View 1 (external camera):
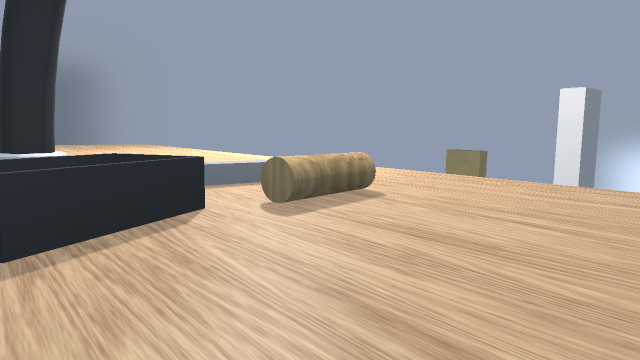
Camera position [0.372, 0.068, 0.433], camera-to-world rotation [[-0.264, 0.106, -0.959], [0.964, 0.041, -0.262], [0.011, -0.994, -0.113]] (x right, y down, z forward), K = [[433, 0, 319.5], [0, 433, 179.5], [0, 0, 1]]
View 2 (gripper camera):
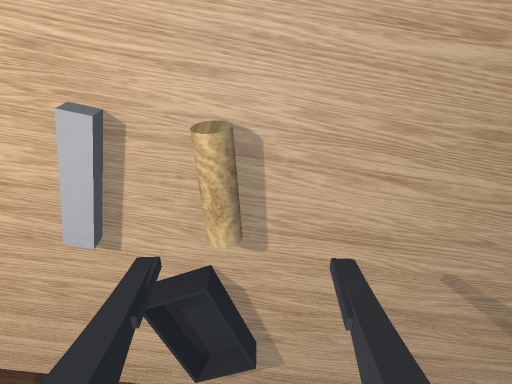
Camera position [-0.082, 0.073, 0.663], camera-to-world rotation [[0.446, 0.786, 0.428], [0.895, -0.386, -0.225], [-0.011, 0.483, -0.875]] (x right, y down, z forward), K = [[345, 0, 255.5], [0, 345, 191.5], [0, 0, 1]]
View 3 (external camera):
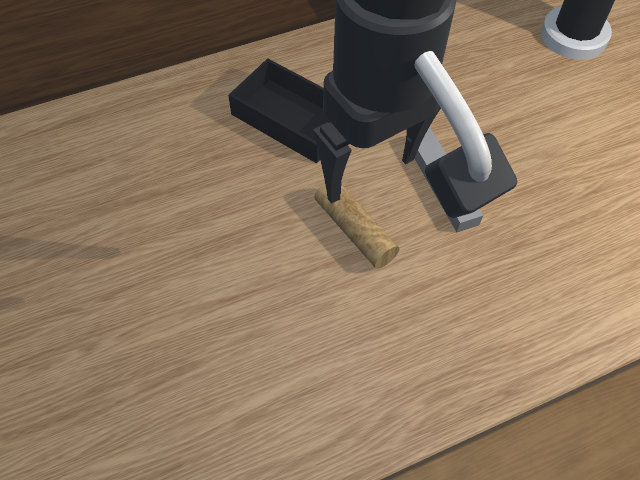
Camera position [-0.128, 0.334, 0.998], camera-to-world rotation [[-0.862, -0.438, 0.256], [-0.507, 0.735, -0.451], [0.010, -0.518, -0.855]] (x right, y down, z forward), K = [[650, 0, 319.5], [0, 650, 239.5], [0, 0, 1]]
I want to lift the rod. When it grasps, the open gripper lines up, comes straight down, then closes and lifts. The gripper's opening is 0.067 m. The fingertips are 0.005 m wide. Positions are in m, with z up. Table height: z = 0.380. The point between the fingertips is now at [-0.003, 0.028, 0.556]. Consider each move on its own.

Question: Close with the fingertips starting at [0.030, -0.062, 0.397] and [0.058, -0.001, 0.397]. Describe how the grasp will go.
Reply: It's held firmly, and lifts cleanly.

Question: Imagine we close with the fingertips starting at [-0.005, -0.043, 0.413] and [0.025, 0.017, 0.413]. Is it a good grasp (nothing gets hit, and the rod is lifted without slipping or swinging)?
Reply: No

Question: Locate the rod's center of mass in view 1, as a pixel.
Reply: [323, 174]

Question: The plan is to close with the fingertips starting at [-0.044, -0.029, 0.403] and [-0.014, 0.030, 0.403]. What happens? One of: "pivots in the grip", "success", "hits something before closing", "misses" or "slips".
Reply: misses

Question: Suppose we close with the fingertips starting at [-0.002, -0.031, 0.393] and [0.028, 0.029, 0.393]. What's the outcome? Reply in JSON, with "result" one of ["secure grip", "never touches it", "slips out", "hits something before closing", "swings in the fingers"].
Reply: {"result": "secure grip"}

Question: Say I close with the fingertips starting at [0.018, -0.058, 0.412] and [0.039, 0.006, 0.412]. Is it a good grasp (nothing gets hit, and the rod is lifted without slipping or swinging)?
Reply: No
